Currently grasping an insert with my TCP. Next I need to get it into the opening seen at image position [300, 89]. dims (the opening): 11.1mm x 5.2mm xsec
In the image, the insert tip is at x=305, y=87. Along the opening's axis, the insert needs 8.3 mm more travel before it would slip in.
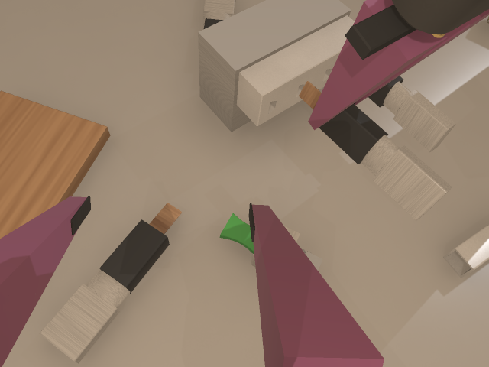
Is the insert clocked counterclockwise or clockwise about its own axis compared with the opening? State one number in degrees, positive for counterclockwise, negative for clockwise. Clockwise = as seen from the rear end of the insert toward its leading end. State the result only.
-24
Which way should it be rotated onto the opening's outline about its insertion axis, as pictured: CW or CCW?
CCW
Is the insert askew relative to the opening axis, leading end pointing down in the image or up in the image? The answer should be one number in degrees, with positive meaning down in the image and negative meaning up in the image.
+2
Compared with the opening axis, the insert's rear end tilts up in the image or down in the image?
Up
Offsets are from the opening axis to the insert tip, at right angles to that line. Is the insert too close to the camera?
Yes.
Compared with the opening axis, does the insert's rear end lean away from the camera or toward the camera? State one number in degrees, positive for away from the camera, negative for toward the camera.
+2
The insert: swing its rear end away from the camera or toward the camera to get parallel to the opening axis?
Toward
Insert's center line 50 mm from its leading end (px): x=370, y=147
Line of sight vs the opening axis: 66 degrees
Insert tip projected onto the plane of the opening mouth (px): x=295, y=78
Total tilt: 2 degrees
